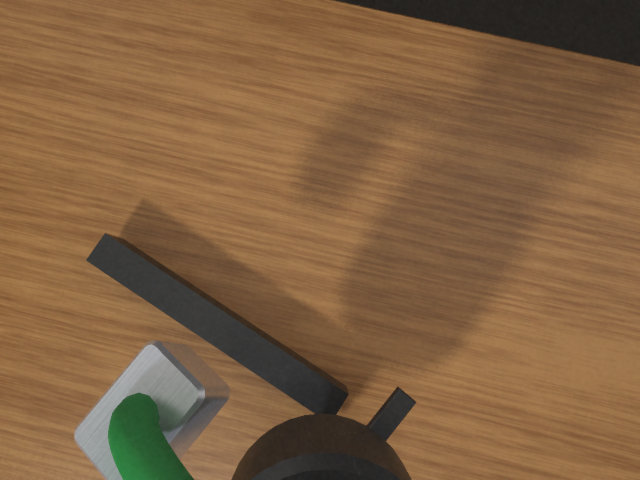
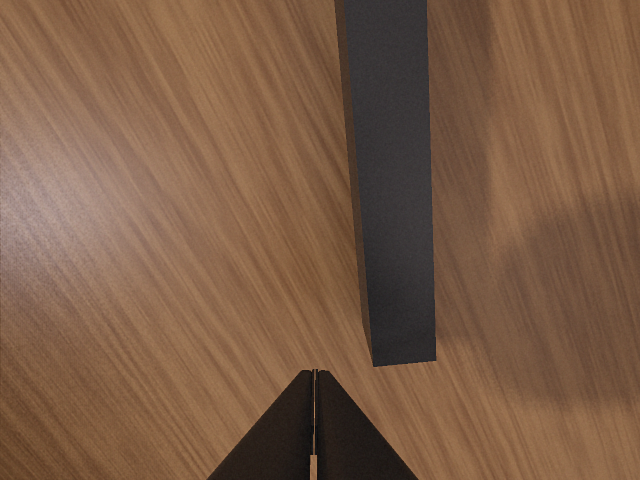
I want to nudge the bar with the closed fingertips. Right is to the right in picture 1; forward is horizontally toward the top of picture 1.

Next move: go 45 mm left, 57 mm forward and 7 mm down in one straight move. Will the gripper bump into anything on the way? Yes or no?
Yes
